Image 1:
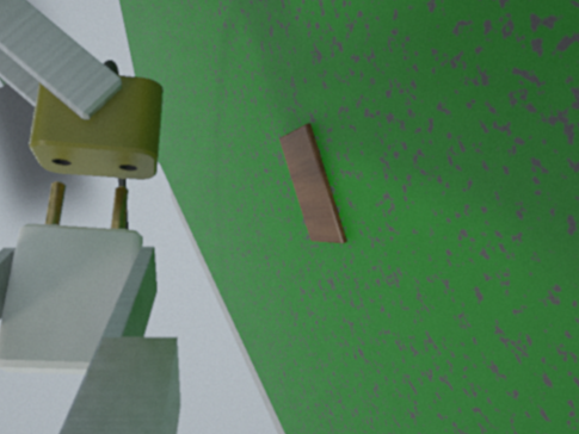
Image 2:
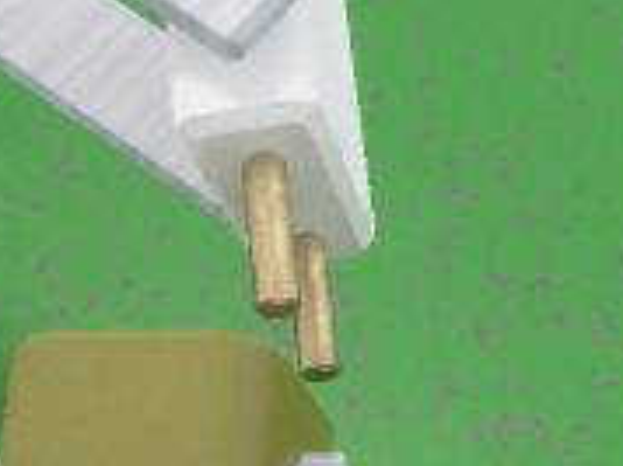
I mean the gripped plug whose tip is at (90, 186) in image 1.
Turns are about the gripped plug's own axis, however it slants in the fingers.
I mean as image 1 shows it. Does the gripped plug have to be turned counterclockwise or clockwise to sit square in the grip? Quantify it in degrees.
counterclockwise, 10°
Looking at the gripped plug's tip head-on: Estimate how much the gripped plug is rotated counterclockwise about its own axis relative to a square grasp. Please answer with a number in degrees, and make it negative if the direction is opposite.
10
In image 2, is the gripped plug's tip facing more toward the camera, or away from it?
toward
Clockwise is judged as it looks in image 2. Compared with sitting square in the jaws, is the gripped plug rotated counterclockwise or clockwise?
counterclockwise
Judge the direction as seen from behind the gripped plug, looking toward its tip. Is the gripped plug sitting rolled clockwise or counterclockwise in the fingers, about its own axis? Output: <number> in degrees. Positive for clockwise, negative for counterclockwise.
10
